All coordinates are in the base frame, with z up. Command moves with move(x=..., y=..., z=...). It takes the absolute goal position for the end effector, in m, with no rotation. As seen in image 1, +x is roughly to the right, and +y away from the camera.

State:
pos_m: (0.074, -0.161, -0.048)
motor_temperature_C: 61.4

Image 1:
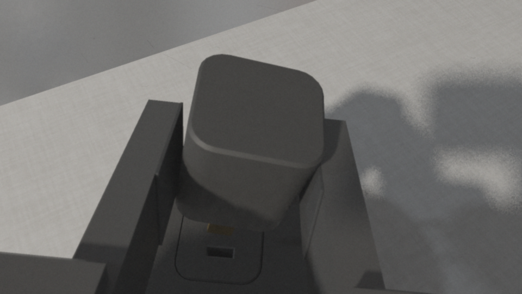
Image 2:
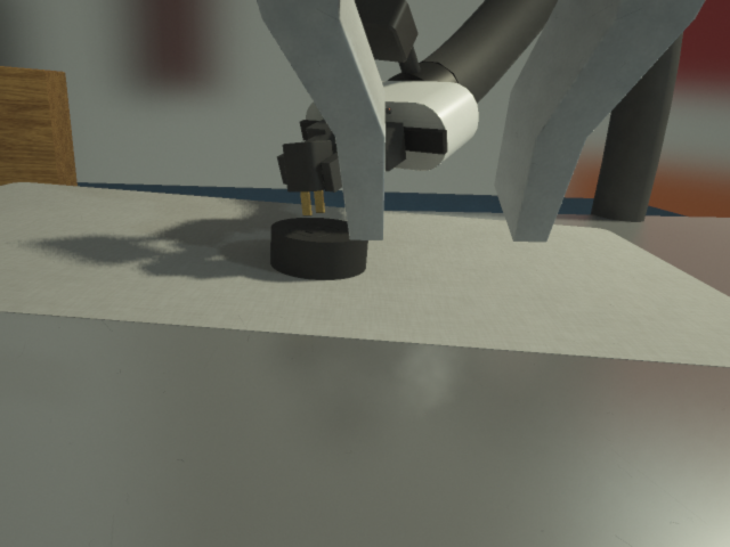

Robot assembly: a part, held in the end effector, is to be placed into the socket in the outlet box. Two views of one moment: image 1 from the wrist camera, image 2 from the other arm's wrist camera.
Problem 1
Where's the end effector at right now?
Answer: (0.074, -0.161, -0.048)
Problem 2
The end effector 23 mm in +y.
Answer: move(x=0.074, y=-0.138, z=-0.048)
